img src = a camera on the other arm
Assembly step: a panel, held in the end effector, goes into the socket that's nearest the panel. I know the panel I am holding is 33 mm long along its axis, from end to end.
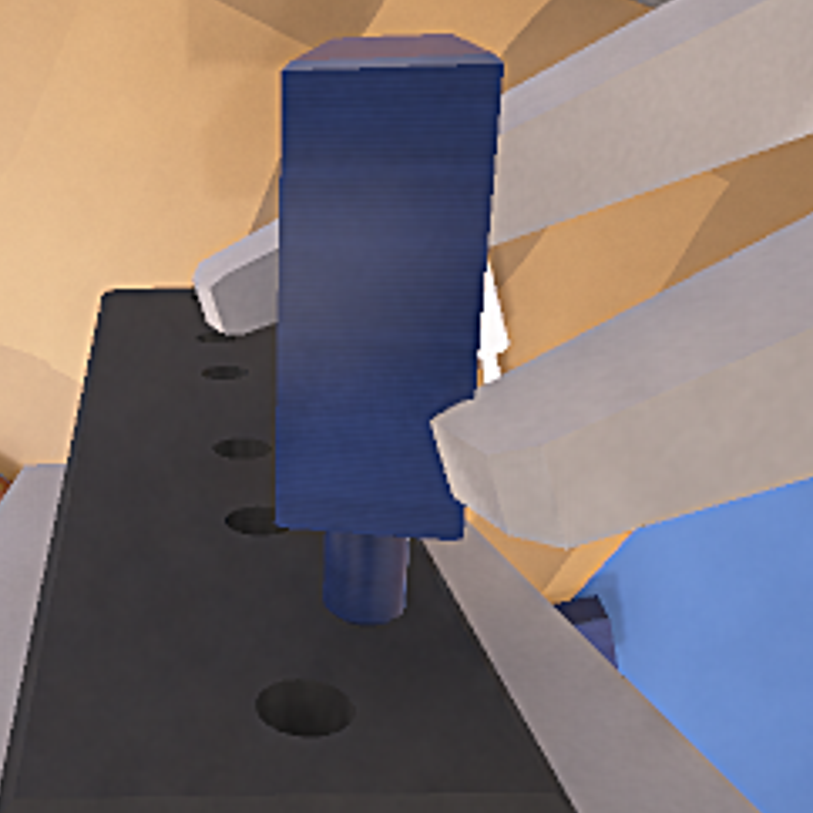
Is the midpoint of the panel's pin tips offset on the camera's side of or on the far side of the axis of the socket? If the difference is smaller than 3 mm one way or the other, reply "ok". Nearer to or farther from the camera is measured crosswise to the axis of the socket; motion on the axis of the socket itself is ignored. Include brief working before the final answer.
Leading end at (367,513), socket at (278,598)
Gap along the axis ≈ 5.3 mm
Pushed straight in, it lands at (365,578)
Its miss has a component of 24.5 px away from the camera
Scale that way ≈ 6.54 px/mm
Offset = 24.5 / 6.54 = 3.7 mm
Answer: Far side
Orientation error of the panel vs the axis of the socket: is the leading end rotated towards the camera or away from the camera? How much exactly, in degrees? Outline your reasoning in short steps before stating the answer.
If it were straight, the panel would be seen about 66° from end-on
It's seen about 64° from end-on
Its tail end leans 66 - 64 = 2° towards the camera, so its leading end points away from the camera
Answer: Away, 2 deg
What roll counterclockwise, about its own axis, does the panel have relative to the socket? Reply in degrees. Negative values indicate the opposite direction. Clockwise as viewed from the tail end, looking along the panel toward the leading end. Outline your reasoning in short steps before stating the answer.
Across its leading end, its midline runs from (335,511) to (400,516)
Matched to the socket, that would run from (335,514) to (400,513)
So it's rolled about 12° clockwise
Answer: -12
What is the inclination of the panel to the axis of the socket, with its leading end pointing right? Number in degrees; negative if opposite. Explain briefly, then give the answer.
Leading end at (367,513)
30 mm back along its center line: (388,86)
If it were straight, that would be at (380,86)
The difference has a component of 7.1 px right
At about 16.29 px/mm, that's 7.1 / 16.29 = 0.4 mm
Its tail end leans asin(0.4 / 30) = 1° that way, so its leading end points left
Answer: -1
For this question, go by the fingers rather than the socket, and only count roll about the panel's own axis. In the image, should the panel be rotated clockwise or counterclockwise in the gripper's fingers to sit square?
counterclockwise
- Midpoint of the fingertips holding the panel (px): (301,366)
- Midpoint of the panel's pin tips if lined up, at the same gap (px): (278,532)
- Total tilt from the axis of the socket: 2 deg
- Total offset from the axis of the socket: 7.3 mm
